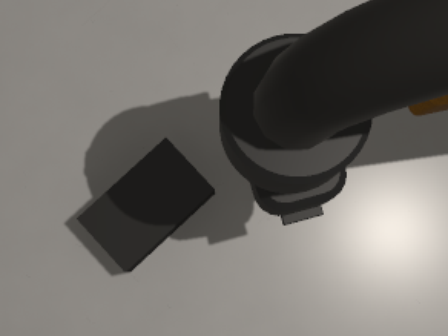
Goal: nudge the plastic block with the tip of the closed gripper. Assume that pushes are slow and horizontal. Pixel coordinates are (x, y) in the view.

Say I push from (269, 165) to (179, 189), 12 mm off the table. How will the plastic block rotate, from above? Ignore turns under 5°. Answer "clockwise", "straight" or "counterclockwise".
straight
